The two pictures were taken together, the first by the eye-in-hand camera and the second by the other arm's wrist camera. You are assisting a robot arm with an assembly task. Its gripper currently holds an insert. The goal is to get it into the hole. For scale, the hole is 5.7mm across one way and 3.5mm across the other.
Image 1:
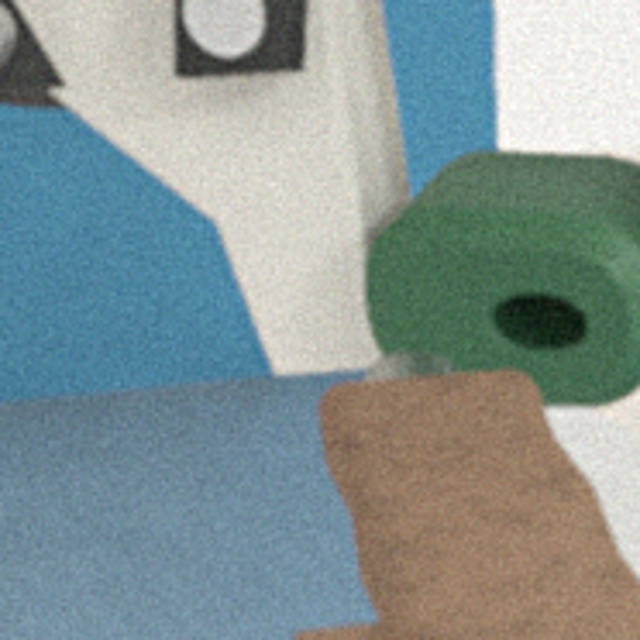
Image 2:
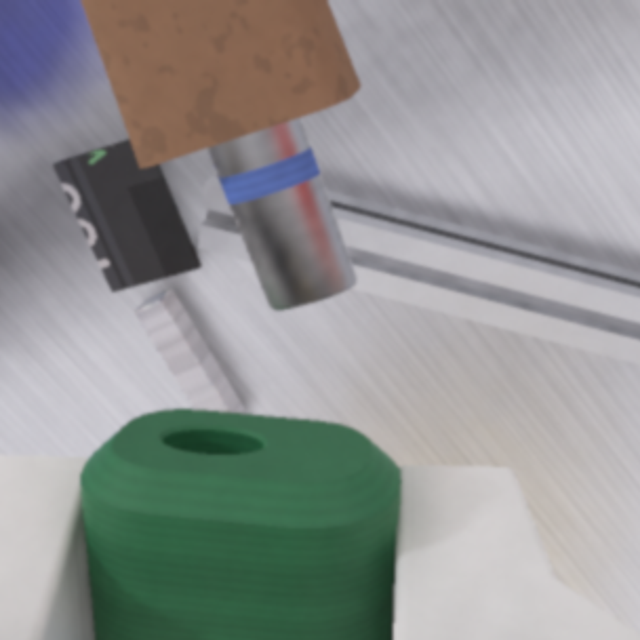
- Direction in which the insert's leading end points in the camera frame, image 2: [0.30, 0.84, 0.46]
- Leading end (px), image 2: (314, 296)
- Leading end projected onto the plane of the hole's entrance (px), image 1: (445, 326)
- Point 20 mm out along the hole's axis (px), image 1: (464, 444)
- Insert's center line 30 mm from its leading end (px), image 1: (502, 588)
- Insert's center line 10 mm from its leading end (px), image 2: (242, 104)
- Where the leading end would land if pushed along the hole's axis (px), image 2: (312, 445)
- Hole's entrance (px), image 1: (538, 323)
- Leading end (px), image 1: (410, 374)
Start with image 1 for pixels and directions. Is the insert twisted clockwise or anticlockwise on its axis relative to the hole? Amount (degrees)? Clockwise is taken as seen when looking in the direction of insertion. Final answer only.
0°
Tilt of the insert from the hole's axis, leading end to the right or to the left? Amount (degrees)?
Left, 21°
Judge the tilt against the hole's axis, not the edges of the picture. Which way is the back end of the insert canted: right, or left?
It's canted right.
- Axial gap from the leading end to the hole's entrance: 9 mm
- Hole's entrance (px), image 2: (213, 439)
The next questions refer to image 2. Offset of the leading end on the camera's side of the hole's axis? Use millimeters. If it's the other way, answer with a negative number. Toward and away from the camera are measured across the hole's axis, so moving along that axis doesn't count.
1
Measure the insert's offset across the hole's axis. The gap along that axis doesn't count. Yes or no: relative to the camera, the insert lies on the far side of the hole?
No
